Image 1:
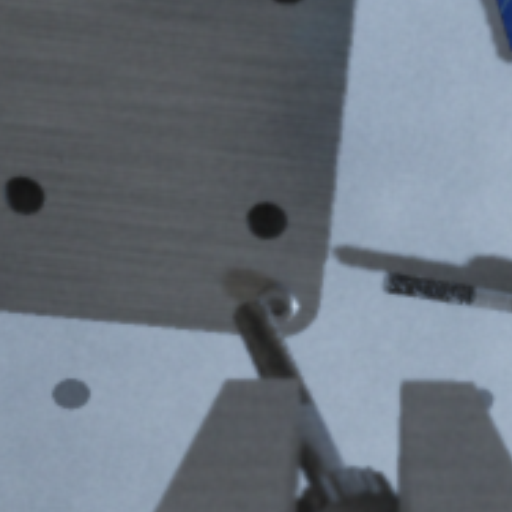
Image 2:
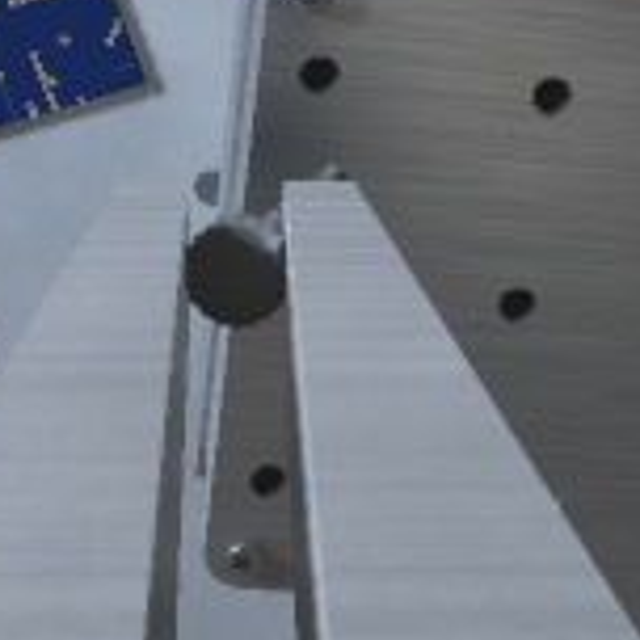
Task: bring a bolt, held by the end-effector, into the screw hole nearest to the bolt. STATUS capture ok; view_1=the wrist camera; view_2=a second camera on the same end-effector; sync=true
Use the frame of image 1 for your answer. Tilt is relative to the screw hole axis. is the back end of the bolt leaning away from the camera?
yes
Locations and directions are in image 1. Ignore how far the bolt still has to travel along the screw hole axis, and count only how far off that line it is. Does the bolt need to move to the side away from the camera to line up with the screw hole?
Yes
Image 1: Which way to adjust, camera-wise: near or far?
Far.
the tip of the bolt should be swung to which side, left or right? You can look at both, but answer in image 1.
right
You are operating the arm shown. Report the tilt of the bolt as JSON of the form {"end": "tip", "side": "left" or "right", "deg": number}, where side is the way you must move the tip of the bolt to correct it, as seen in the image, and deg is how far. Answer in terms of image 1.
{"end": "tip", "side": "right", "deg": 21}
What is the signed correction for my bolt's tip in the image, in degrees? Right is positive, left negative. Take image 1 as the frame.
21°
